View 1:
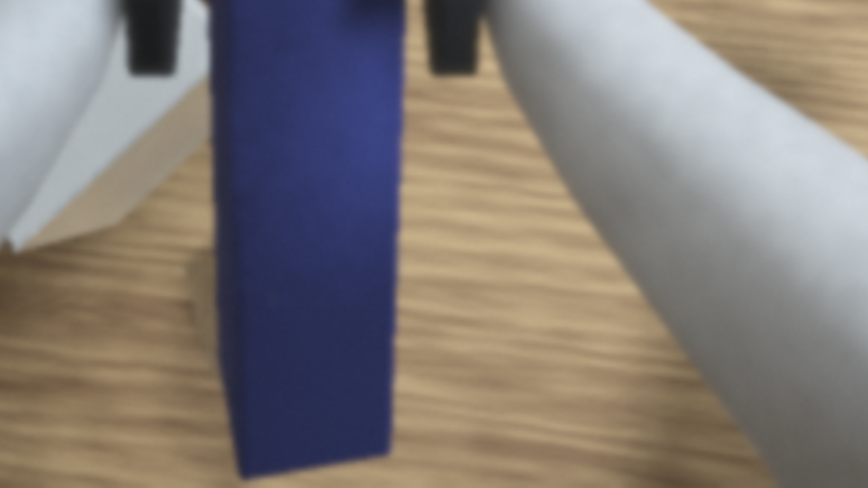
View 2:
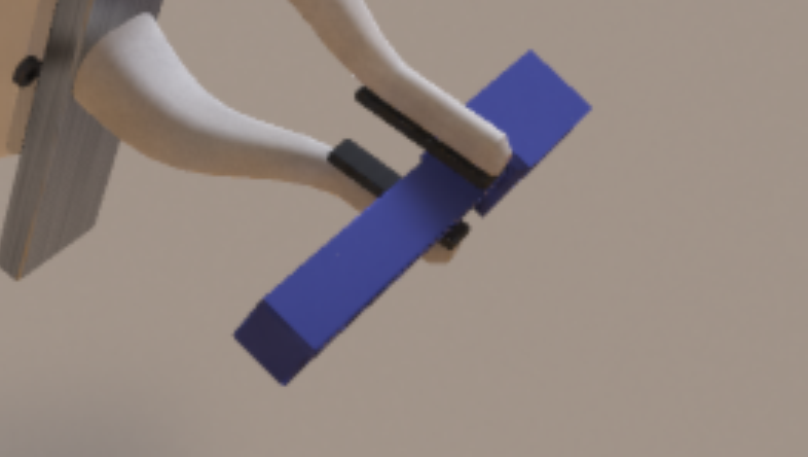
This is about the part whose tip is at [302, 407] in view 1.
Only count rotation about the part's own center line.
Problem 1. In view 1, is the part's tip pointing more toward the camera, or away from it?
Away
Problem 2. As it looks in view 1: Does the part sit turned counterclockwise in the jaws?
Yes
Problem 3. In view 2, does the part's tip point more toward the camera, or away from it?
Toward
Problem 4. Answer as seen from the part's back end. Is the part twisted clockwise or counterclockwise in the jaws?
Counterclockwise
